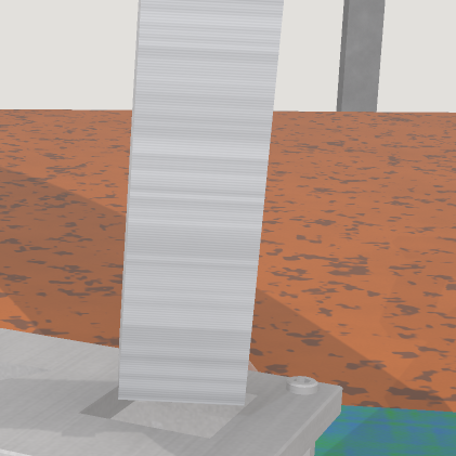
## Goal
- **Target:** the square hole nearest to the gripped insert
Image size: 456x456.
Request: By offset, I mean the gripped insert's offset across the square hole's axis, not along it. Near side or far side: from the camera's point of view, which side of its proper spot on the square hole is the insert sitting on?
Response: Far side

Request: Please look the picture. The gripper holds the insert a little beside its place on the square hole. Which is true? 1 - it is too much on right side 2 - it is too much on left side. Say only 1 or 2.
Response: 1

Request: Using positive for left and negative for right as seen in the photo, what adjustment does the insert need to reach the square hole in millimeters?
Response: +1.2 mm

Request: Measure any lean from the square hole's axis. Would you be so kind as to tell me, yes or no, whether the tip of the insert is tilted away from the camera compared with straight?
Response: Yes

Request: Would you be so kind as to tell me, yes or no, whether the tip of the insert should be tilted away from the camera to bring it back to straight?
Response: No

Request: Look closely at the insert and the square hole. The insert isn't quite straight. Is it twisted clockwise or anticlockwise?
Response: anticlockwise

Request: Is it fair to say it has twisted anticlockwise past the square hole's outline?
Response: Yes

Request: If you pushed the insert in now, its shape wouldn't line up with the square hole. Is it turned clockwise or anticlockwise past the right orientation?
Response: It's turned anticlockwise past it.

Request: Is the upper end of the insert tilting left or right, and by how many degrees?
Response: Right, 2 degrees

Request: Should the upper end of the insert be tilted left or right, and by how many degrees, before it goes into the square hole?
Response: Left, 2 degrees

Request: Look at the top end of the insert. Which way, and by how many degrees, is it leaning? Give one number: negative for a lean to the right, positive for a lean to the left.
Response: -2°
